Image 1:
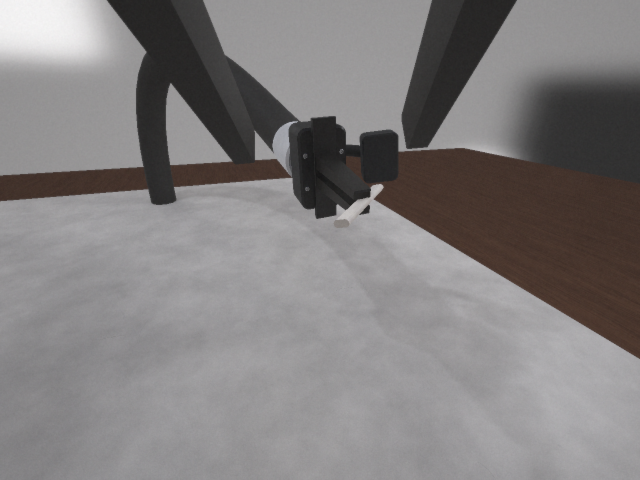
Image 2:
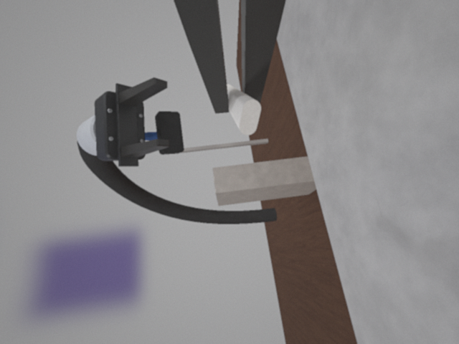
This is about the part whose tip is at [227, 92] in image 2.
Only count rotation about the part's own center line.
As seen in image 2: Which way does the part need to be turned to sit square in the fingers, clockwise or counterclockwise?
Counterclockwise
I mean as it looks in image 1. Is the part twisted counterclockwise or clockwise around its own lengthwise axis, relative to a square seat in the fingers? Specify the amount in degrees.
Counterclockwise, 16 degrees
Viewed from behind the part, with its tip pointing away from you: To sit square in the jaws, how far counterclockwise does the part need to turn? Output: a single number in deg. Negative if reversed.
16
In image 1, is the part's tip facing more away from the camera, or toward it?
Toward
